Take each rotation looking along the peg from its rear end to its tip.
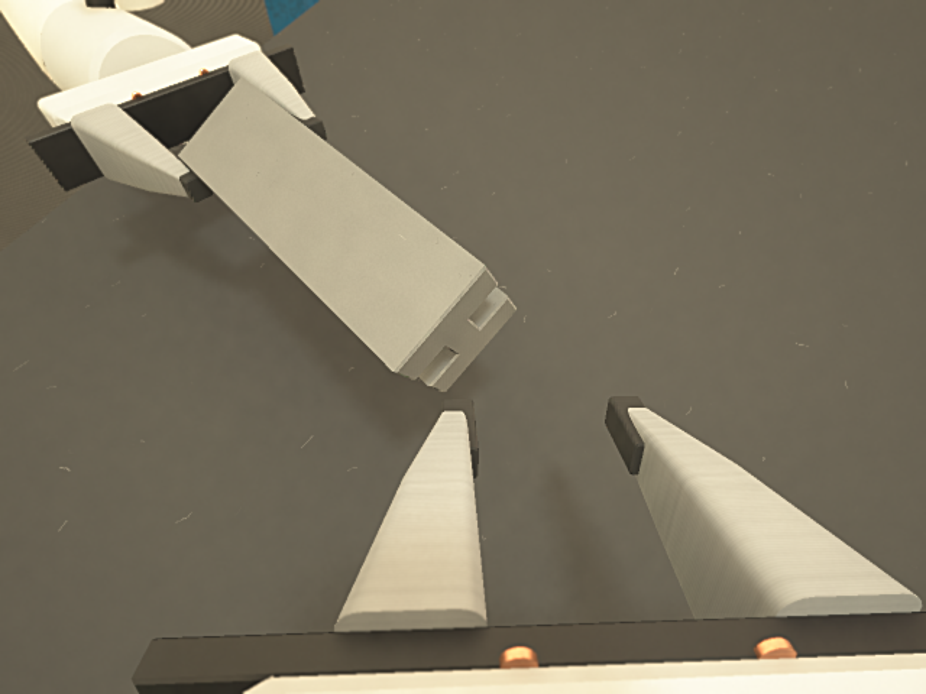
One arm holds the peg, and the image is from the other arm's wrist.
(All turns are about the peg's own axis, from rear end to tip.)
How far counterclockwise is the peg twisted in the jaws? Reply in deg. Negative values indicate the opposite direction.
-29.9
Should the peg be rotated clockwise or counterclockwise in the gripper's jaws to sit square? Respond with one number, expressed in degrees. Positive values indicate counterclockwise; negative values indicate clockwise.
29.9
